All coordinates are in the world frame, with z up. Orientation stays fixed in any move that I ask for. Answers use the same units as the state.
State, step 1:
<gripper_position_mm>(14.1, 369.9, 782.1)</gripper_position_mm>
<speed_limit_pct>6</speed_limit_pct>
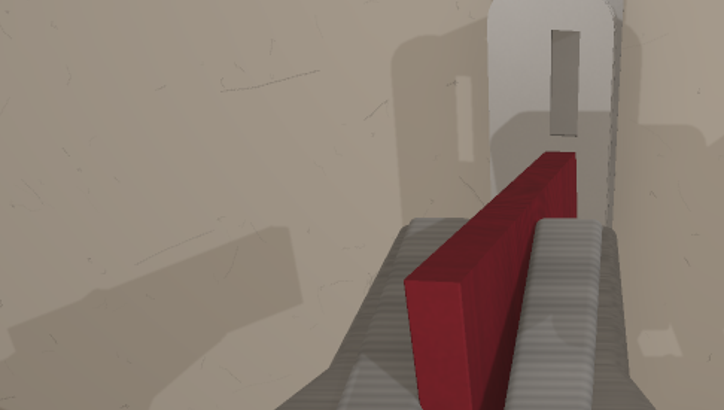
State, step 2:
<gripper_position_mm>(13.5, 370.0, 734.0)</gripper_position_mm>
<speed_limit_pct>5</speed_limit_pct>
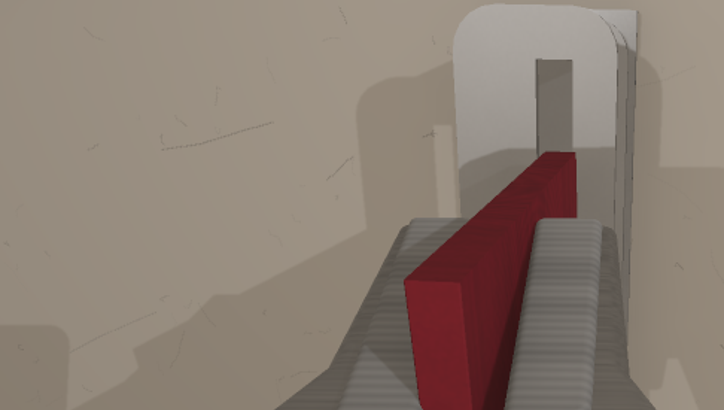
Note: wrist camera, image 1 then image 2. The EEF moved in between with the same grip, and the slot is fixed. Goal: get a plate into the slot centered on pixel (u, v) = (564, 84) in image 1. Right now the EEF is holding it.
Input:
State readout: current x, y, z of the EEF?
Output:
(13.5, 370.0, 734.0)
